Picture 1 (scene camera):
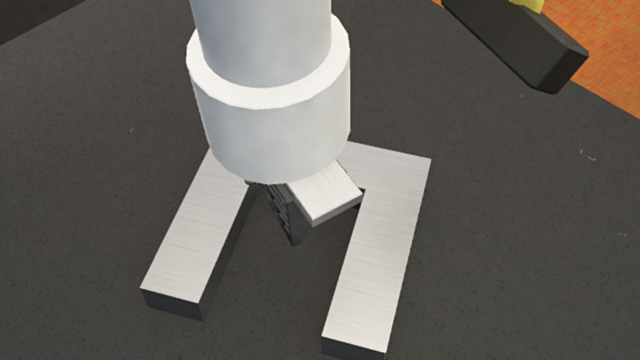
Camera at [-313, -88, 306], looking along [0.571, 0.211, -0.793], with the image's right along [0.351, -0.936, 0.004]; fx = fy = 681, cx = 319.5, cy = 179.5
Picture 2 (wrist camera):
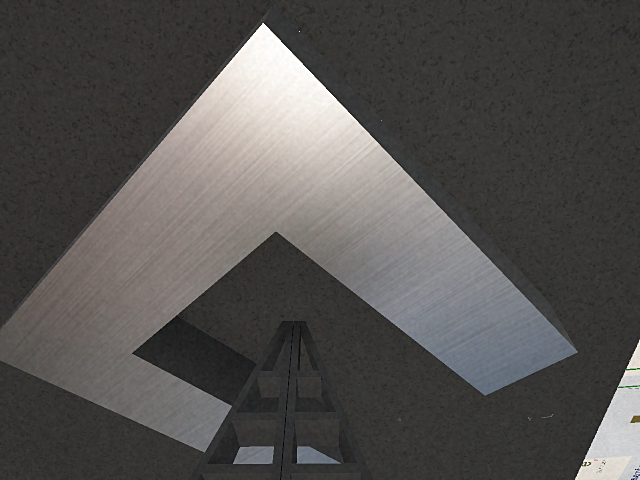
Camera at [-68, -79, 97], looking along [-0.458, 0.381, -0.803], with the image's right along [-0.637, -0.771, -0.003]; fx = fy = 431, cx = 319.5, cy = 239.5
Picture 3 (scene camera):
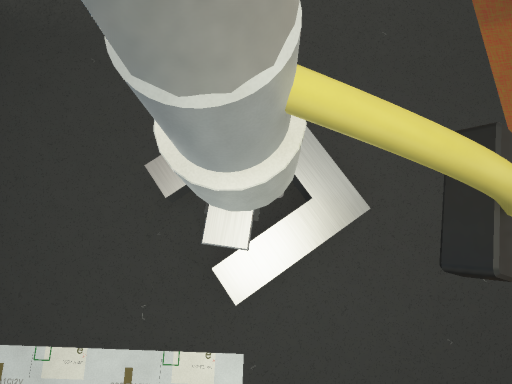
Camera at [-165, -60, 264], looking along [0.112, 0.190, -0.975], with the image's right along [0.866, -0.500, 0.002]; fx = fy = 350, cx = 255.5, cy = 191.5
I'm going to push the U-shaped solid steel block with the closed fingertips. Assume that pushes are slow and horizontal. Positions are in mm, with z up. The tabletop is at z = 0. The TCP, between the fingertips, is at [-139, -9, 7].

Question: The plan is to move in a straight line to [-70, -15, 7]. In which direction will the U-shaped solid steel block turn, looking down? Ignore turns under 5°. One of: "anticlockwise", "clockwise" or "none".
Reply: none

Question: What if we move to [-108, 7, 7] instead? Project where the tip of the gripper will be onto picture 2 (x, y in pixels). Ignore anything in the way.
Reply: [179, 293]

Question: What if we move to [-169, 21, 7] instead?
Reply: [285, 404]

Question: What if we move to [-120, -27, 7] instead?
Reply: [297, 259]
